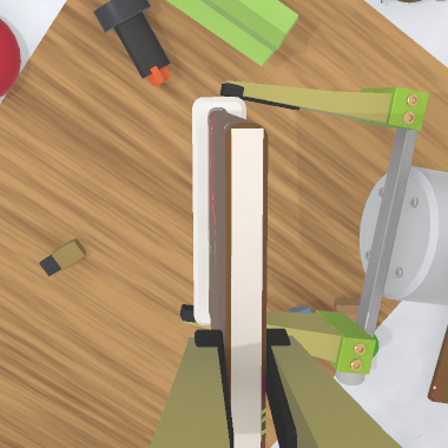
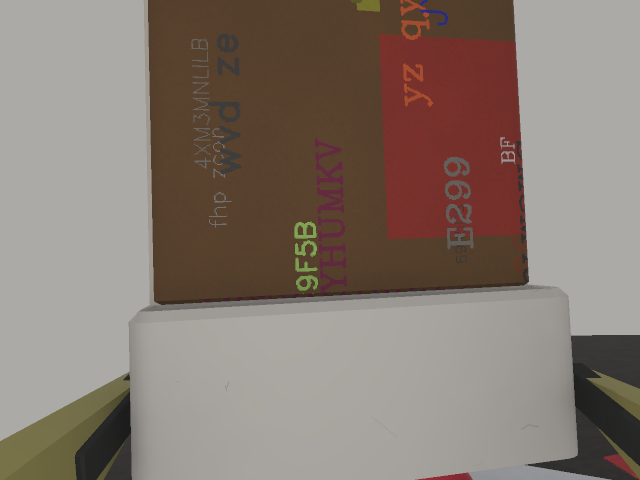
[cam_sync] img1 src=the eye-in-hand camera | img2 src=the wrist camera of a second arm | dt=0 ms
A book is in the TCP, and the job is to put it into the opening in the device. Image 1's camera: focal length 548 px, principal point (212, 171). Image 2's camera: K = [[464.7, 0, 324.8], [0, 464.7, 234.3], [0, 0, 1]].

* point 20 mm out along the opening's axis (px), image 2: (353, 210)
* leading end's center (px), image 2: (353, 293)

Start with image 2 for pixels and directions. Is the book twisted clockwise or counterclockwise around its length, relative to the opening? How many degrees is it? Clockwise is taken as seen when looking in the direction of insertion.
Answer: 0.0°
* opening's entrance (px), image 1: (218, 215)

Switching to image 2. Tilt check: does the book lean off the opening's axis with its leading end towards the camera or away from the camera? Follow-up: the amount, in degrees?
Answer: 0.0°

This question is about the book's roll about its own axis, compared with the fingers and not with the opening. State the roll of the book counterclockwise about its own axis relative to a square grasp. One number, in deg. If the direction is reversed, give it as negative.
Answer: 0.0
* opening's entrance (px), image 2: (356, 295)
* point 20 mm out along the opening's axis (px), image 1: (220, 226)
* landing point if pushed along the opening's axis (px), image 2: (353, 295)
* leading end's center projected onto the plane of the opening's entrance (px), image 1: (218, 217)

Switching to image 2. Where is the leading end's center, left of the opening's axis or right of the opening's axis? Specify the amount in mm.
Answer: left, 0.8 mm

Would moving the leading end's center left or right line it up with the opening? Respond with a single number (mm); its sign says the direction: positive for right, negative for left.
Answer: 0.8
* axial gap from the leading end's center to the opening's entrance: 0.5 mm
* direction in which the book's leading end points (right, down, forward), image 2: [0.04, 1.00, -0.04]
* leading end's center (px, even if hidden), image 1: (218, 218)
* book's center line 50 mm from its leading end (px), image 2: (344, 83)
